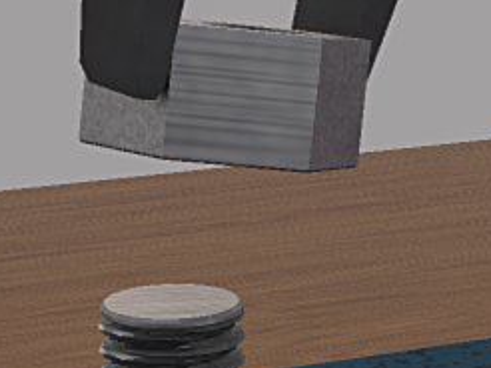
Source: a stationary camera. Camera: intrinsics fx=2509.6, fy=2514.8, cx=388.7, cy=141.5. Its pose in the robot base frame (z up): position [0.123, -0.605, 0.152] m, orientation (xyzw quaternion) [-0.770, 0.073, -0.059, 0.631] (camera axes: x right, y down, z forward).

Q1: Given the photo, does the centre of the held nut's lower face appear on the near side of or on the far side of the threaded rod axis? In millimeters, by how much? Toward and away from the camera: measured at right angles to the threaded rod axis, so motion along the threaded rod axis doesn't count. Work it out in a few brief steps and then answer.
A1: Lower end at [219, 155], threaded rod at [171, 300]
Gap along the axis ≈ 16.8 mm
Pushed straight on, it lands at [221, 311]
Its miss has a component of 11.2 px to the near side
Scale that way ≈ 2.44 px/mm
Offset = 11.2 / 2.44 = 4.6 mm
So: 4.6 mm to the near side

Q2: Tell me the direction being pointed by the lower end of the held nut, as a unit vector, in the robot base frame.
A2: [-0.13, -0.11, -0.99]

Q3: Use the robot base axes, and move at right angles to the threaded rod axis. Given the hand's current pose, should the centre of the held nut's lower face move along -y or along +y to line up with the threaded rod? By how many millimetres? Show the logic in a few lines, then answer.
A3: Move right ≈ -5.3 mm, along [0.99, -0.11, 0.00]
Move to the far side ≈ 4.6 mm, along [0.11, 0.99, 0.00]
y: -5.3 × -0.11 + 4.6 × 0.99 = 5.1 mm
So: 5.1 mm +y

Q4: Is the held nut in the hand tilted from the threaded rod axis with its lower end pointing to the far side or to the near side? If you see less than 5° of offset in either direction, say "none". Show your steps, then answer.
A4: Lower end at [219, 155]
10 mm back along its center line: [229, 60]
If it were straight, that would be at [217, 61]
The difference has a component of 2.0 px to the far side
At about 1.59 px/mm, that's 2.0 / 1.59 = 1.3 mm
Its upper end leans asin(1.3 / 10) = 7° that way, so its lower end points to the near side
So: near side

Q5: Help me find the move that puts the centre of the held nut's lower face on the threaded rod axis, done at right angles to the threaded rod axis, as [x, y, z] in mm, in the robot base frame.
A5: [-4.8, 5.1, 0.0]

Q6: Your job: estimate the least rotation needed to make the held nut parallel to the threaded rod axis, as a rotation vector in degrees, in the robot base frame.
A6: [6, -8, 0]

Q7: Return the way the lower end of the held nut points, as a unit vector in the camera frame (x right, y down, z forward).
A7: [-0.11, 0.99, 0.06]
